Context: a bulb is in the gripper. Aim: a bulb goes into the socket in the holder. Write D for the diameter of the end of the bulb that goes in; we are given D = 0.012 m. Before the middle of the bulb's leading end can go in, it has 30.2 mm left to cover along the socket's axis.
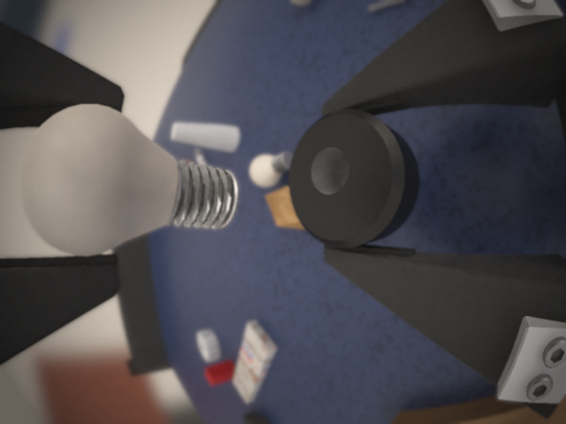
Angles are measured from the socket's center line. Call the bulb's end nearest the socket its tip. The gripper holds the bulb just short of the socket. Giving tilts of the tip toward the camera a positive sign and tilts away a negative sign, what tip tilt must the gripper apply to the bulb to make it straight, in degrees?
+3°
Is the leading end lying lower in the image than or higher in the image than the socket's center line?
lower
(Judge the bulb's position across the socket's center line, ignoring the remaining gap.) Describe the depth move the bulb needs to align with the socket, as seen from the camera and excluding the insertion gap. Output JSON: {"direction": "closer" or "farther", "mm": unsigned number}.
{"direction": "closer", "mm": 1.4}
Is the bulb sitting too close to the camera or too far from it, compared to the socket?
Too far
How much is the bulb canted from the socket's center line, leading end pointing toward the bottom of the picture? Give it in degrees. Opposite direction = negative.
7
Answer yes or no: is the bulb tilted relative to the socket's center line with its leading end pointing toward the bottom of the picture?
yes
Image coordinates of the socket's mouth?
(328,170)
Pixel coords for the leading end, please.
(223,199)
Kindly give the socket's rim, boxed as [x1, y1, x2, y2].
[311, 147, 348, 194]
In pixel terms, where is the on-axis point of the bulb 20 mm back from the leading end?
(120,184)
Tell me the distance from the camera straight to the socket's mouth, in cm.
6.5 cm
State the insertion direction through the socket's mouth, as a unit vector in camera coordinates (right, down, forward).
[0.75, -0.02, 0.66]
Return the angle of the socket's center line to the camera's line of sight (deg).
38
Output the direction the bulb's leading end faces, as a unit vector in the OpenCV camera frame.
[0.70, 0.09, 0.71]
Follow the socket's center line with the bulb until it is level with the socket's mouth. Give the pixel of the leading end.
(321,201)
